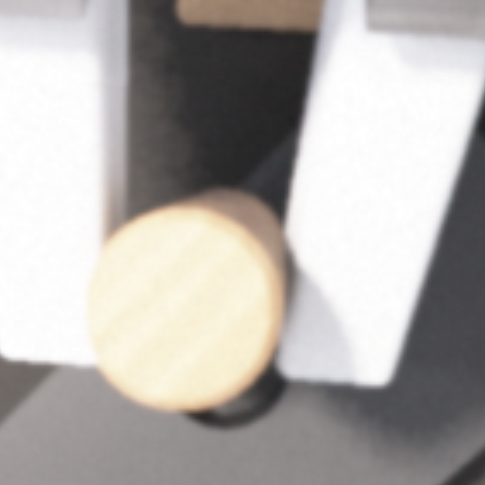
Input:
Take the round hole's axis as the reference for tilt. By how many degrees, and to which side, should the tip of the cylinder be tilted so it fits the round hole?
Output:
2.8° to the left
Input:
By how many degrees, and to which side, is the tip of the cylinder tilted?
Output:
2.8° to the right
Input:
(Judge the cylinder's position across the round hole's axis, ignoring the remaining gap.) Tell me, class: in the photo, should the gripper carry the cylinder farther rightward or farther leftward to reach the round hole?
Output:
It should carry it farther rightward.
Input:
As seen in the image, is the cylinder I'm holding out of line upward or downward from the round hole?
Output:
upward
